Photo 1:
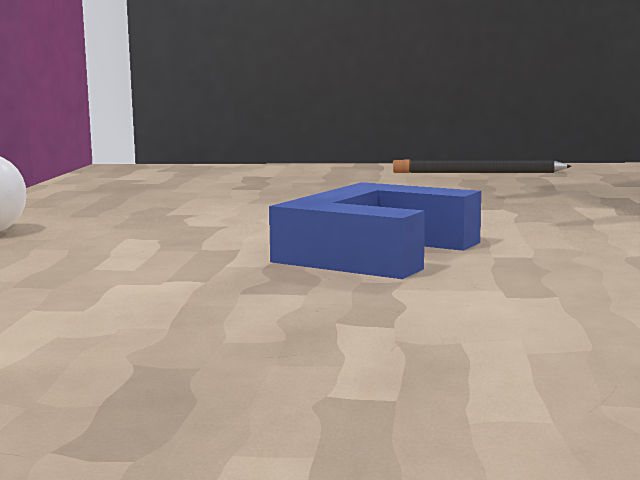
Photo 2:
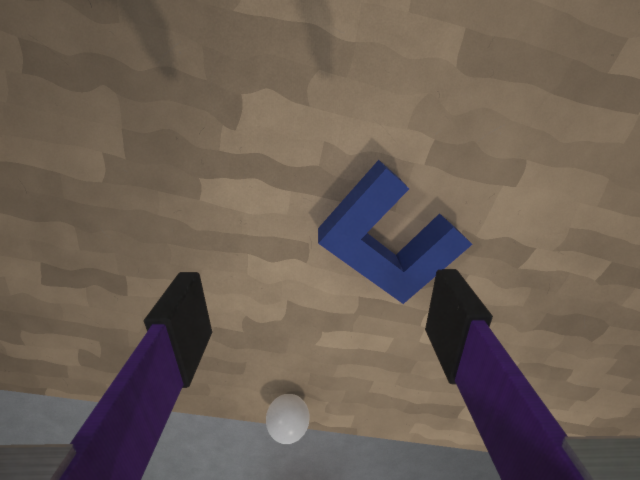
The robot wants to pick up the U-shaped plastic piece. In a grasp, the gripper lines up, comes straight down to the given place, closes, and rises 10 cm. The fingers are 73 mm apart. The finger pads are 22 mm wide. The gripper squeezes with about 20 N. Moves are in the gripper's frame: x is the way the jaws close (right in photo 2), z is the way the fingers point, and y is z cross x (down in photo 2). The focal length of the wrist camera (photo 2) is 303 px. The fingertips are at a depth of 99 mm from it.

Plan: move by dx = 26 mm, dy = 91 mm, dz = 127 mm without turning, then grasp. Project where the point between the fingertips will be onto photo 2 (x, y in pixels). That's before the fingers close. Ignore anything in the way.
(349, 293)

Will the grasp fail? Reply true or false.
true

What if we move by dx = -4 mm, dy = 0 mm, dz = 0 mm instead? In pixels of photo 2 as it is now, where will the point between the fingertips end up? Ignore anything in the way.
(307, 302)

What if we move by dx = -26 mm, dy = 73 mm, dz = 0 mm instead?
(261, 437)

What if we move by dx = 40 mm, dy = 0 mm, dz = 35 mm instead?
(410, 249)
